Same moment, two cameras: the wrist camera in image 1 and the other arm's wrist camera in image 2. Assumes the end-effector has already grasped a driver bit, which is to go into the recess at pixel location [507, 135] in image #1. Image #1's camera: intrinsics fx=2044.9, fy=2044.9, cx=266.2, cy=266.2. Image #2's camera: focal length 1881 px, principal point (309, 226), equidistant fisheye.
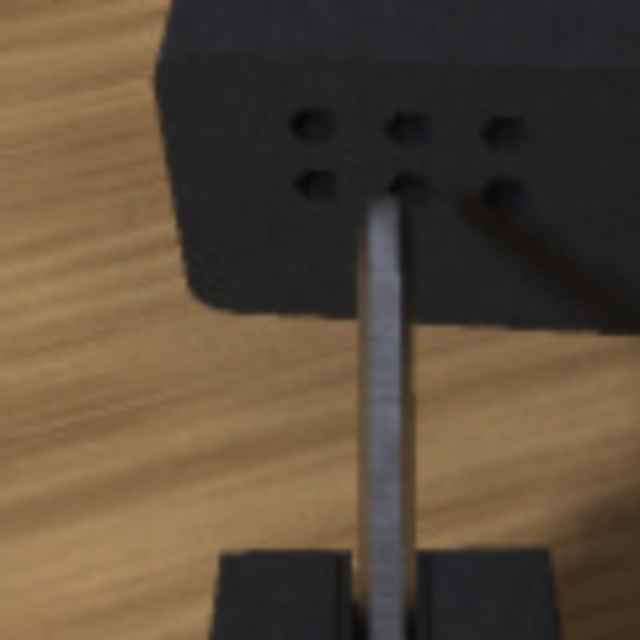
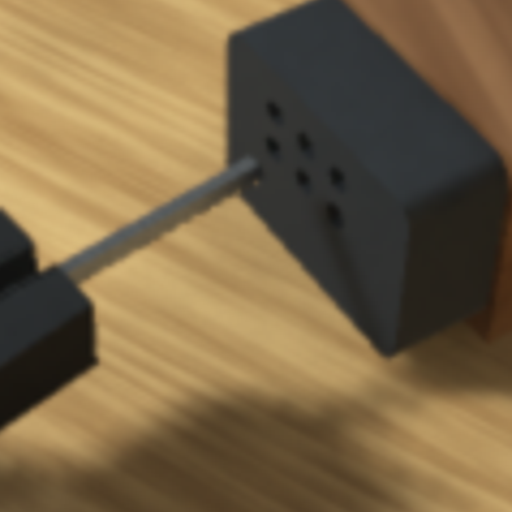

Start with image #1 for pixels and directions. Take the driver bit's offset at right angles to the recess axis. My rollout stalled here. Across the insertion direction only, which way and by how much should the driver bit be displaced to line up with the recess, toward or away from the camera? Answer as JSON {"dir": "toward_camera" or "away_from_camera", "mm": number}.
{"dir": "toward_camera", "mm": 2.1}
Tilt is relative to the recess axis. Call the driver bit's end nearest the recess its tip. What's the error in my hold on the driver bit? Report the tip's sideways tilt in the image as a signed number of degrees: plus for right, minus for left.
-5.8°
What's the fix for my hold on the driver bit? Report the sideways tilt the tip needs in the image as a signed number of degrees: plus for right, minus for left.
5.8°
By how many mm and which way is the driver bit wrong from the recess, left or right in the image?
8.8 mm left
